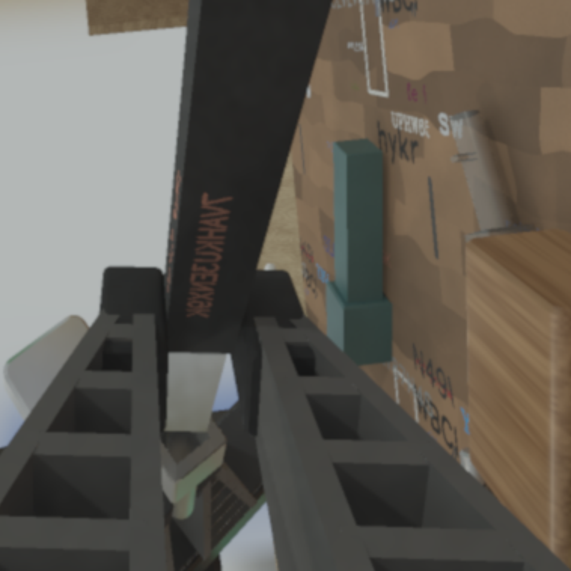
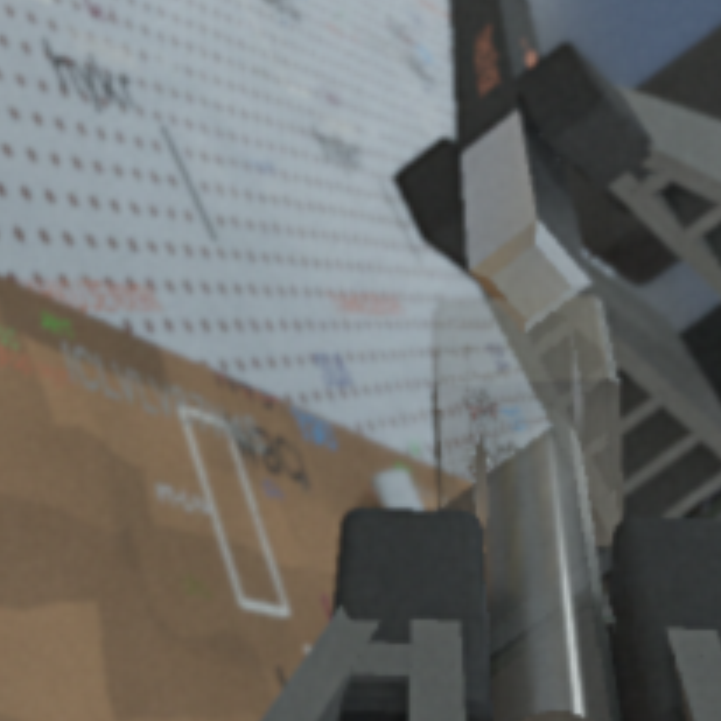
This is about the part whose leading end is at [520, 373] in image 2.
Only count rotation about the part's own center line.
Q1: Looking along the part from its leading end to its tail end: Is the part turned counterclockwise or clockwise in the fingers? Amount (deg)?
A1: Clockwise, 5°
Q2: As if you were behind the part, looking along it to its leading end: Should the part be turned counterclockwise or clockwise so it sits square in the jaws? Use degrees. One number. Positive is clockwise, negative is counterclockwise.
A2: 5
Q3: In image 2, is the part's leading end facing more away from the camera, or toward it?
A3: Away
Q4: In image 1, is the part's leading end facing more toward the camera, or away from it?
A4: Toward
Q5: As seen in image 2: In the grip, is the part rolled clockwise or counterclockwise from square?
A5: Counterclockwise
